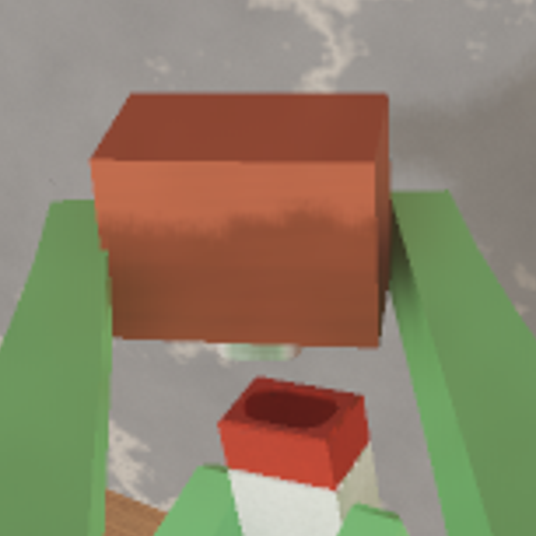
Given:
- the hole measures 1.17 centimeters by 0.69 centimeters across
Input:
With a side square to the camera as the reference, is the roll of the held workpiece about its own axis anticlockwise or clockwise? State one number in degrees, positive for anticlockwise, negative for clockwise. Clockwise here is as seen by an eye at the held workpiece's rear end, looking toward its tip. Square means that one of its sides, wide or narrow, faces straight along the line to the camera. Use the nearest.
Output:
-11.4
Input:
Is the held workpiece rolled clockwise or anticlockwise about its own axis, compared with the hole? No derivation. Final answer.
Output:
Anticlockwise
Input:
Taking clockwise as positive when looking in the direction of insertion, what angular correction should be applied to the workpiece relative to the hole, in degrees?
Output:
19.3°
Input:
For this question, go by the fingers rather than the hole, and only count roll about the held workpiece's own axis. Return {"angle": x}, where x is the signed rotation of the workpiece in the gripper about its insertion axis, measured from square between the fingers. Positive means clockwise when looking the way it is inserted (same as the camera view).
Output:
{"angle": 12.6}
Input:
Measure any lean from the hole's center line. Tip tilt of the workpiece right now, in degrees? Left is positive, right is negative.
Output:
+6.2°
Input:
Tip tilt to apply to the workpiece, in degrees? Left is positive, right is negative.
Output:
-6.2°
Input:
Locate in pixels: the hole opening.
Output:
(289, 406)
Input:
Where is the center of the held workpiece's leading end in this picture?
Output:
(259, 347)
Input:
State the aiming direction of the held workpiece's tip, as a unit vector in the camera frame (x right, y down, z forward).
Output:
[0.08, 0.92, 0.39]
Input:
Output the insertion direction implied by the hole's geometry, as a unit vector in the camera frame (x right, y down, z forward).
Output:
[0.18, 0.89, 0.41]
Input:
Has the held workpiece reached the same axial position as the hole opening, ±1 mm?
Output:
No
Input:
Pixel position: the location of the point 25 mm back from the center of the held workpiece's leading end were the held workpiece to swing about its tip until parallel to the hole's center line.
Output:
(221, 155)
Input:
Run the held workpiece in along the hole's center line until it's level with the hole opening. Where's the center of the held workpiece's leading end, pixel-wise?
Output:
(271, 404)
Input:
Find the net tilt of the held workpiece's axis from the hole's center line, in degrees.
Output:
6.2 deg
